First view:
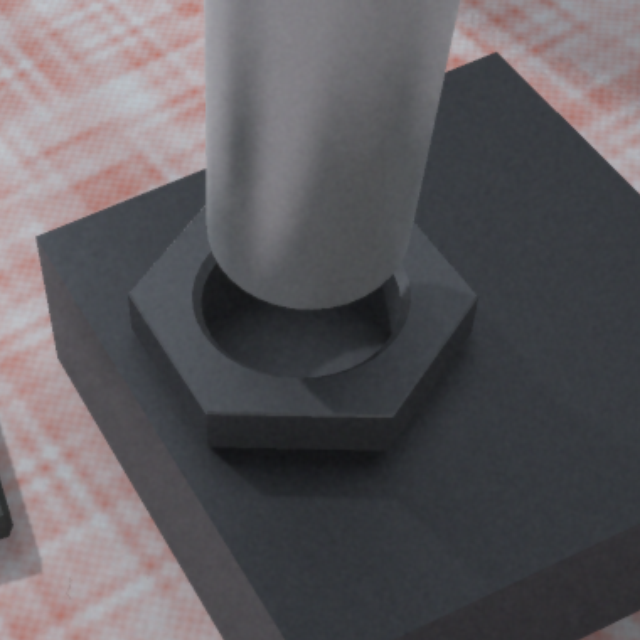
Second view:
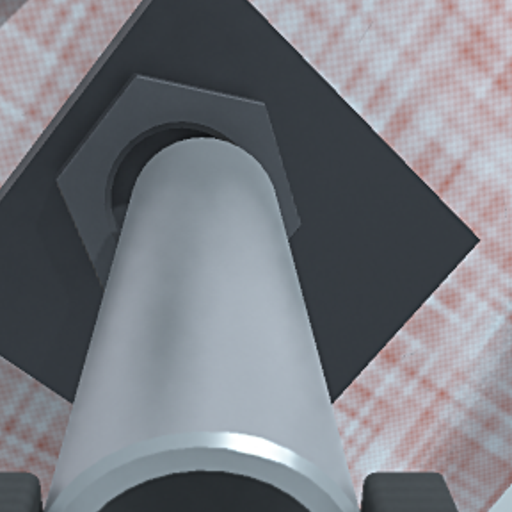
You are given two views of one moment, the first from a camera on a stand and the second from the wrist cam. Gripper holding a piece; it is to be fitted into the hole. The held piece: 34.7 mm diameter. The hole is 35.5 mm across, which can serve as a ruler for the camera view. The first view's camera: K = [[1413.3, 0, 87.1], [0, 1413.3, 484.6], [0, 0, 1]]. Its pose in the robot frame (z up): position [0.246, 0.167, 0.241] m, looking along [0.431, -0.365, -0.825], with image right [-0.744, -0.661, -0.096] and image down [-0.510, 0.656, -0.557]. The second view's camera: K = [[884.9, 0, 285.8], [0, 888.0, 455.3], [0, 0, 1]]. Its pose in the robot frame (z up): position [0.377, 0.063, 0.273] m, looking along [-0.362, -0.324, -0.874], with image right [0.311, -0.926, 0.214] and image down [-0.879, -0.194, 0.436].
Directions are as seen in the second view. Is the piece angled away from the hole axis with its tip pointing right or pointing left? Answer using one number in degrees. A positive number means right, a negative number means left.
8

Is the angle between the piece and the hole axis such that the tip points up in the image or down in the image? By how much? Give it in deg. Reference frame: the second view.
up, 4°

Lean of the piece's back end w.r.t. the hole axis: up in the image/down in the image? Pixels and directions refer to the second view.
down

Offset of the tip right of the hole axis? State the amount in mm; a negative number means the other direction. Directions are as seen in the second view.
3.4
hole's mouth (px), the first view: x=300, y=293
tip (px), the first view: x=308, y=223
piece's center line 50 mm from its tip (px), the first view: x=329, y=11
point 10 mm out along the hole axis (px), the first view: x=302, y=255
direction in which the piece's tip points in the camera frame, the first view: [0.08, 0.42, 0.90]
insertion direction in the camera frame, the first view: [0.10, 0.56, 0.83]
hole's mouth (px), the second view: x=183, y=204
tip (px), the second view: x=204, y=214
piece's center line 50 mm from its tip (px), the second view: x=204, y=288
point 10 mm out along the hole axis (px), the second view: x=188, y=212
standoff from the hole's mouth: 14.4 mm
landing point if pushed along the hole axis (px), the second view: x=197, y=203
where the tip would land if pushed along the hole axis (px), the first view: x=305, y=280
